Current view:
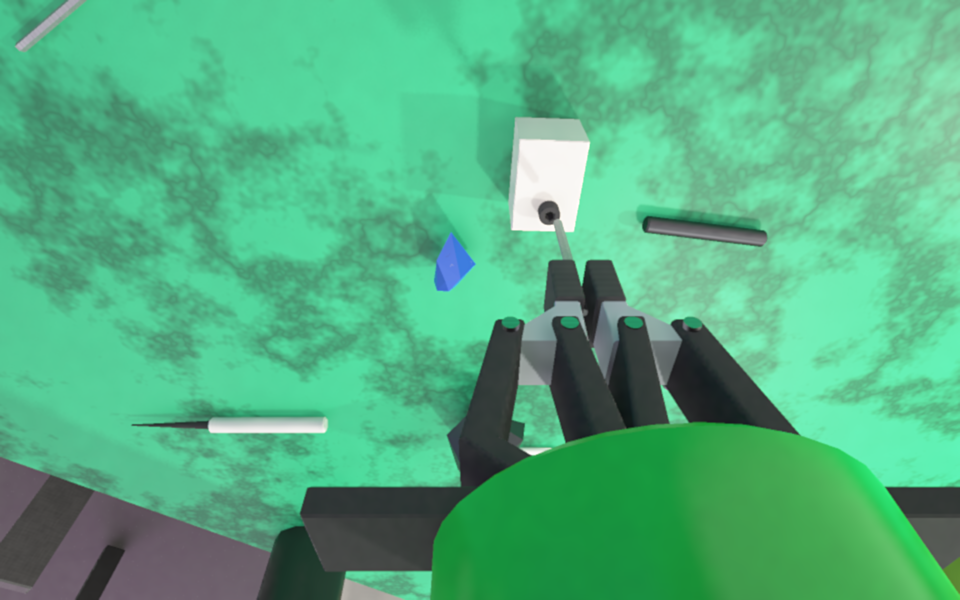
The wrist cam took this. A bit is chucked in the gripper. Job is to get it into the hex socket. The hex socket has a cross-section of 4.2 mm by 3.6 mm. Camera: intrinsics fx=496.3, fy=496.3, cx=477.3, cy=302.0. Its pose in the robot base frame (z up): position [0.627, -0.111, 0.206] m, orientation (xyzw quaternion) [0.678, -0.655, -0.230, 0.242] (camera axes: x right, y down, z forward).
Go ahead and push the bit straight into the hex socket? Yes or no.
No. Turn the bit 2° clockwise, as seen from its rear end. Shift the bit 0.23 cm left and 0.14 cm away from the camera. Then guide it straight in.
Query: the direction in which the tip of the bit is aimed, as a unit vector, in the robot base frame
[0.00, 0.01, -1.00]
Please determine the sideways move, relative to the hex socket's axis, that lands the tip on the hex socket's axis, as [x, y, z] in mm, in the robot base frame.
[-2.1, 1.7, 0.0]
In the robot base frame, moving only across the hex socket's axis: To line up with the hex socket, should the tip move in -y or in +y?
+y
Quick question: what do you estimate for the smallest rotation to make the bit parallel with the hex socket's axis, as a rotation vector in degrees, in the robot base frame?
[-1, 0, 0]
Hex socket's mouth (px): (549, 216)
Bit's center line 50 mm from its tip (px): (580, 304)
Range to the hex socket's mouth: 20.4 cm
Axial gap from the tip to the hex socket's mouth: 0.84 cm
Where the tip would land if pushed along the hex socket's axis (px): (554, 211)
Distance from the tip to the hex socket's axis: 0.27 cm
